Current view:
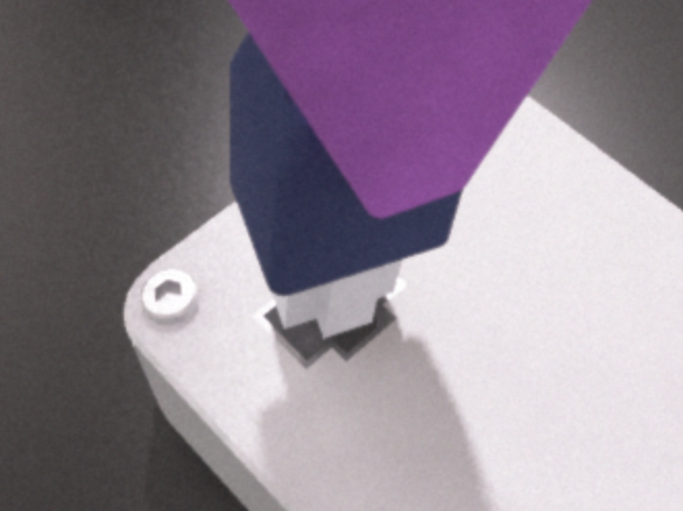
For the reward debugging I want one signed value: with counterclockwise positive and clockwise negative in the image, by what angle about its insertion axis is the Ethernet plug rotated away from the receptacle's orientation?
-21°
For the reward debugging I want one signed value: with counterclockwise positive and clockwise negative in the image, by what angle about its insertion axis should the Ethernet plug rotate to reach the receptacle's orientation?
21°
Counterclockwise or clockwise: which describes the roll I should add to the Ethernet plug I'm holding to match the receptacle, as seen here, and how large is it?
Counterclockwise, 21°.
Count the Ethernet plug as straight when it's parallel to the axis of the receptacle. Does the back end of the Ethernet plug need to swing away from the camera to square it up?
Yes
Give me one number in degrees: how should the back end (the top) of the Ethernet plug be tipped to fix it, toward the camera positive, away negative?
-7°
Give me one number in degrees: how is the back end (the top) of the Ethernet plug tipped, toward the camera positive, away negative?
+7°
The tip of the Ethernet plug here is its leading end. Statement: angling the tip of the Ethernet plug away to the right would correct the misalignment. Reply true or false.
true
